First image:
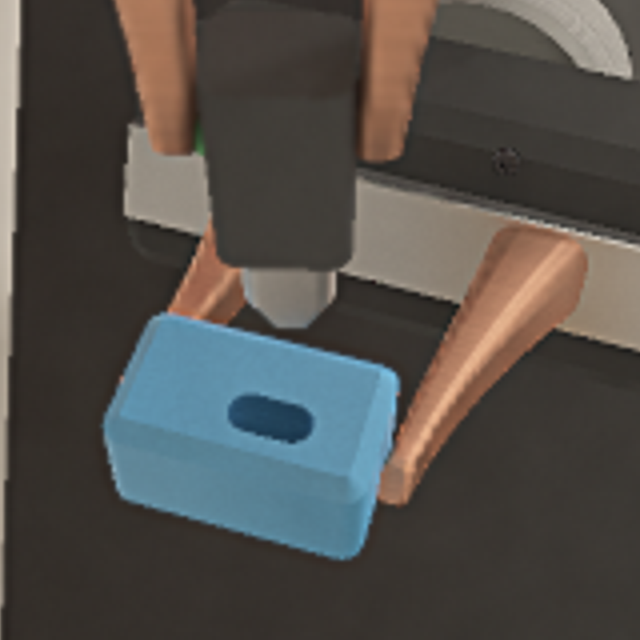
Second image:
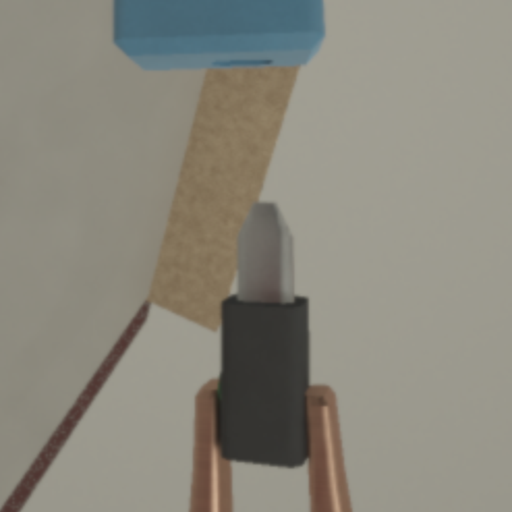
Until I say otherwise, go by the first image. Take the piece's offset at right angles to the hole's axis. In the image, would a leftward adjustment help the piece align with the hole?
Yes
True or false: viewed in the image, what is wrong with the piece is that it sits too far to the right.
True
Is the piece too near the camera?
Yes
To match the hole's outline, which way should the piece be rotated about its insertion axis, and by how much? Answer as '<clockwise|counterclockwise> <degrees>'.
clockwise 13
